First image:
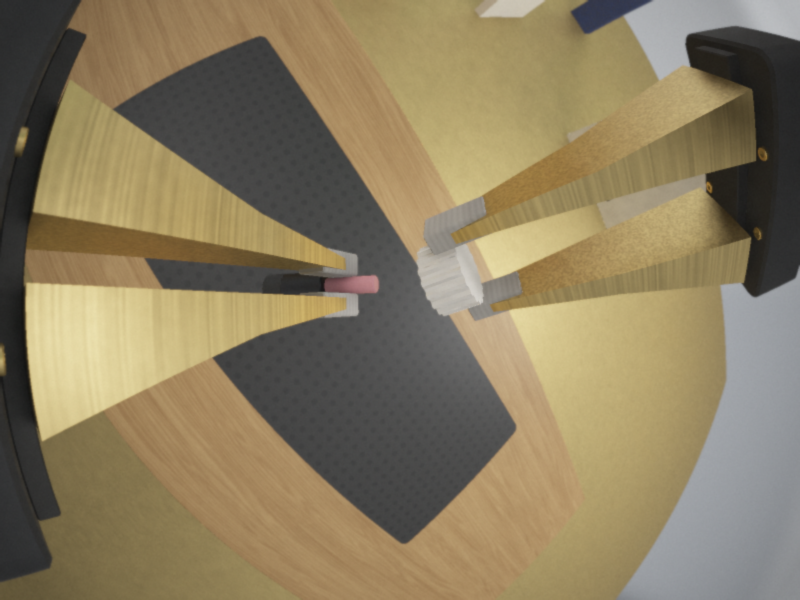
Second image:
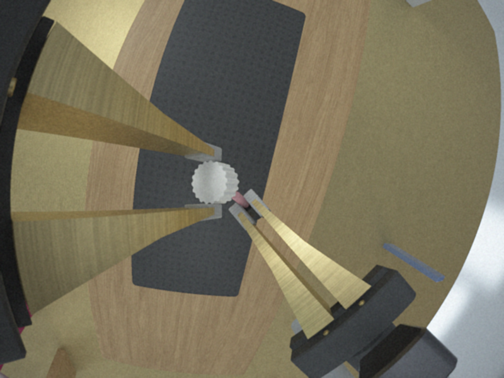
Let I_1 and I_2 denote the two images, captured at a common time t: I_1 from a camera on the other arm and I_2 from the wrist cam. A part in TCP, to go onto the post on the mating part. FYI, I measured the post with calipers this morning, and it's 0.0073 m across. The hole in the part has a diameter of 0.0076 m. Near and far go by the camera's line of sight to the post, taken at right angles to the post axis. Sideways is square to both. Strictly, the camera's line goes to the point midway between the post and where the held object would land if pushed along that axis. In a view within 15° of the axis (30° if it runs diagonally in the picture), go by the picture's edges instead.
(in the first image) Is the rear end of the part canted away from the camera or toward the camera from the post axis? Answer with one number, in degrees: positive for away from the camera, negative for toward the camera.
-12
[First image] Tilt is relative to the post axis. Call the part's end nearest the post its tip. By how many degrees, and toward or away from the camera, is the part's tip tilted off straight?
12 degrees, away from the camera.
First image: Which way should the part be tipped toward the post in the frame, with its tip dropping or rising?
rising
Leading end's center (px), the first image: (433, 281)
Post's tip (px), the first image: (376, 284)
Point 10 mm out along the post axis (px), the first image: (399, 283)
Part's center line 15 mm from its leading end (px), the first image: (468, 269)
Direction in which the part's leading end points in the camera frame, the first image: [-0.86, 0.31, 0.40]
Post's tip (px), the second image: (235, 195)
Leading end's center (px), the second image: (221, 183)
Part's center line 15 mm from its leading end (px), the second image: (209, 182)
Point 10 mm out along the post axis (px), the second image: (229, 190)
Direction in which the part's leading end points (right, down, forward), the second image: [0.39, 0.04, 0.92]
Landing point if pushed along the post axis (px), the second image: (235, 195)
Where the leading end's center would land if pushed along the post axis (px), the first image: (376, 284)
